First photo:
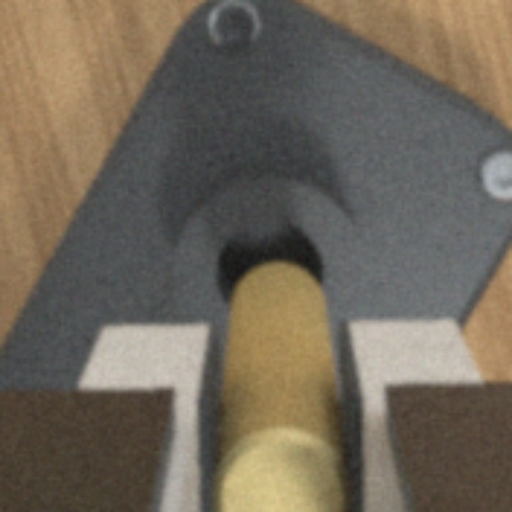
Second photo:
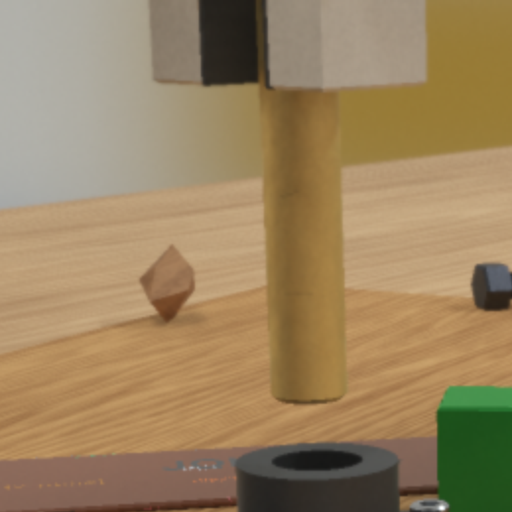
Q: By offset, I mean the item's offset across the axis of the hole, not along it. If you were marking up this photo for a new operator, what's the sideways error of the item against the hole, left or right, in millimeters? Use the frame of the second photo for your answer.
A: Left, 0.7 mm
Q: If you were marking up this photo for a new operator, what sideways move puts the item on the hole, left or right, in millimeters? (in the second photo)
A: Right, 0.7 mm
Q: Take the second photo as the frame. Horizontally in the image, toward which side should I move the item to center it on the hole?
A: The right.
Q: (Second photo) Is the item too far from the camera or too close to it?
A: Too close to the camera, by 2.0 mm.
